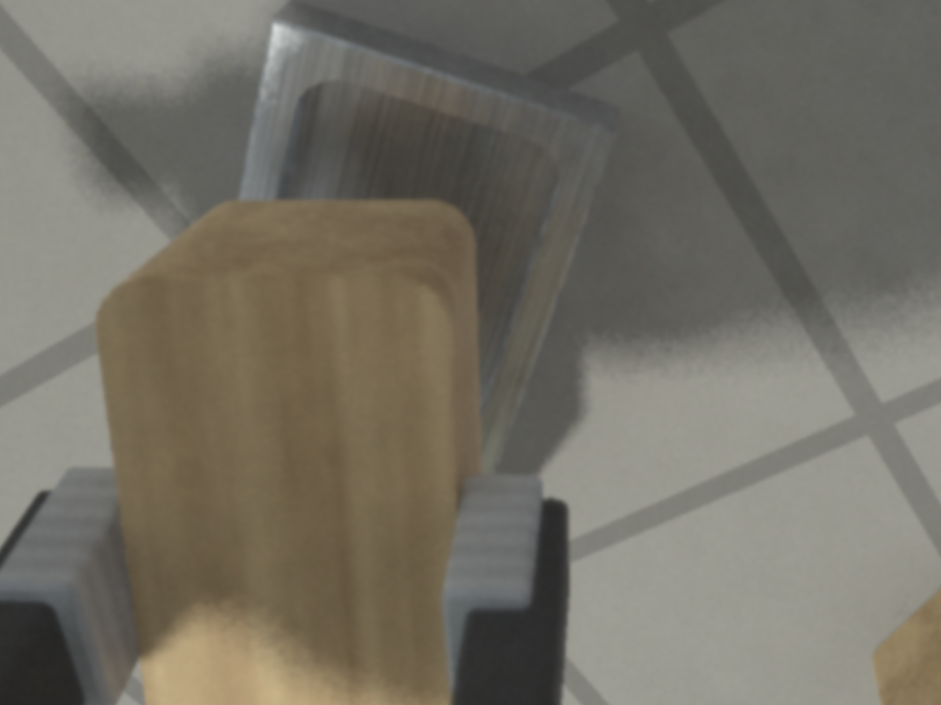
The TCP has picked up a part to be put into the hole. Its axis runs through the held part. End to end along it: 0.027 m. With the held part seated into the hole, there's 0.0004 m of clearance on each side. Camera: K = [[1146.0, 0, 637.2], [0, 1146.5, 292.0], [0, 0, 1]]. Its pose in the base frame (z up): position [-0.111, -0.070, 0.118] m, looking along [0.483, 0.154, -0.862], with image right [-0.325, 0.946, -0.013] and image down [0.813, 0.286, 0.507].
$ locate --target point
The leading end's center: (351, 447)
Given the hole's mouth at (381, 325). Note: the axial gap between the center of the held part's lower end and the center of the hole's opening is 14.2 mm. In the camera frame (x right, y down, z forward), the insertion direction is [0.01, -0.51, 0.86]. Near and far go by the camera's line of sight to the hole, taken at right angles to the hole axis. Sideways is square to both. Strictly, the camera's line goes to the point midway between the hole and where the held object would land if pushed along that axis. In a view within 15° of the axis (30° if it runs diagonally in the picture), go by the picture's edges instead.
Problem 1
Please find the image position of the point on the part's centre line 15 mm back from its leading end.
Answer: (323, 516)
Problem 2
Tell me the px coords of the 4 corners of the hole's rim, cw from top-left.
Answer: (303, 67), (571, 152), (443, 528), (221, 470)
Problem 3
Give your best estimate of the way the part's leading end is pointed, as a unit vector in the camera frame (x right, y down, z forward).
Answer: [-0.06, -0.30, 0.95]
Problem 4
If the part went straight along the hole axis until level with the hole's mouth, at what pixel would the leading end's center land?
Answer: (379, 372)
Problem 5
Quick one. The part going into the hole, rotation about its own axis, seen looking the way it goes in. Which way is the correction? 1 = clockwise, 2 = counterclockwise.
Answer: 1
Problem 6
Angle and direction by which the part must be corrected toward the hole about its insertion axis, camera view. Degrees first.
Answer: 18° clockwise
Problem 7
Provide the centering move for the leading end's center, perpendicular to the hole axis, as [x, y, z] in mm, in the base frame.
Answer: [-6.6, -1.2, 0.0]
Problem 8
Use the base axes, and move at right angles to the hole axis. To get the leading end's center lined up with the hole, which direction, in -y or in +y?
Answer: -y
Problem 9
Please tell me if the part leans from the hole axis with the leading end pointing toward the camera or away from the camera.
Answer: away
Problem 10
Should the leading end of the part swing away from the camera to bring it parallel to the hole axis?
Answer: no
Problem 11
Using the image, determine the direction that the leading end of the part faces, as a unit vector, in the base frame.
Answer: [0.23, 0.00, -0.97]
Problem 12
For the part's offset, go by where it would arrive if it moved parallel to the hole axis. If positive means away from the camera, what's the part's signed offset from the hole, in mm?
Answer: +6.5 mm
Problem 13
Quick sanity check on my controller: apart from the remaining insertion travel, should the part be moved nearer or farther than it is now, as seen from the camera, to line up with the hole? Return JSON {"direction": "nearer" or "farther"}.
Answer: {"direction": "nearer"}
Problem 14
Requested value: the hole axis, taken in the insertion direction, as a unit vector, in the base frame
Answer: [0.00, 0.00, -1.00]
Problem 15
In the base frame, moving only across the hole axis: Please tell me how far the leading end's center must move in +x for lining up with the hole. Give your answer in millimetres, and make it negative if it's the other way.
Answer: -6.6
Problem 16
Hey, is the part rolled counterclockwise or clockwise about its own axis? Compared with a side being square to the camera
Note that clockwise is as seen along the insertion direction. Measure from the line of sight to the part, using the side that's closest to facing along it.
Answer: counterclockwise
